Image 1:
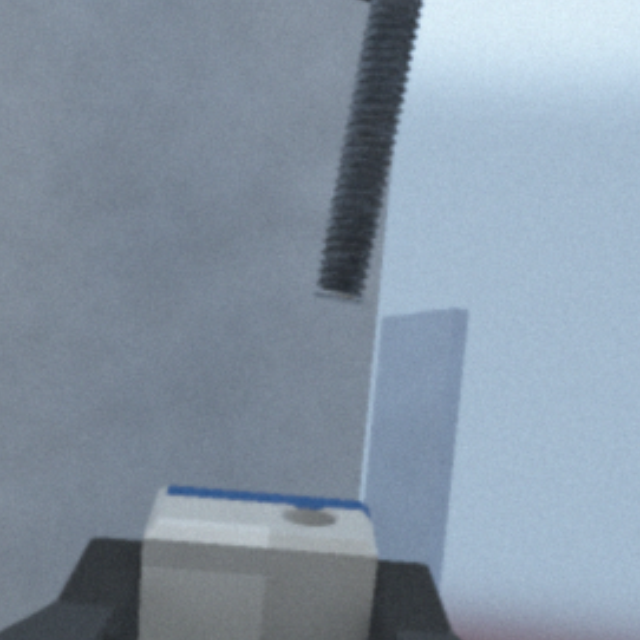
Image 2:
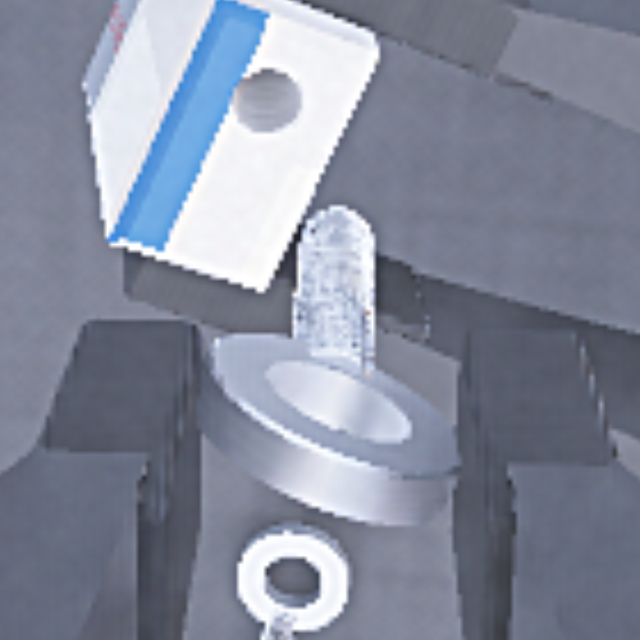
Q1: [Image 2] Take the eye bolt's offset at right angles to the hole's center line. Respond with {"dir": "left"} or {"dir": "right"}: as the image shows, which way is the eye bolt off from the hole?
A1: {"dir": "right"}
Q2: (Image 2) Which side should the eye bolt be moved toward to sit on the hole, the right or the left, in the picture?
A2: left
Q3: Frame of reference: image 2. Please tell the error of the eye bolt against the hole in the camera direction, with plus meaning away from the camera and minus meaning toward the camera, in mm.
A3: +1 mm
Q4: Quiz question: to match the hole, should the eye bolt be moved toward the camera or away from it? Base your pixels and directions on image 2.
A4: Toward it
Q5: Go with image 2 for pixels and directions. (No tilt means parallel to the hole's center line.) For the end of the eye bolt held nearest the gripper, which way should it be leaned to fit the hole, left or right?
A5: right
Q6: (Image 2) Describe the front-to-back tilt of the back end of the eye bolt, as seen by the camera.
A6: Leaning toward the camera
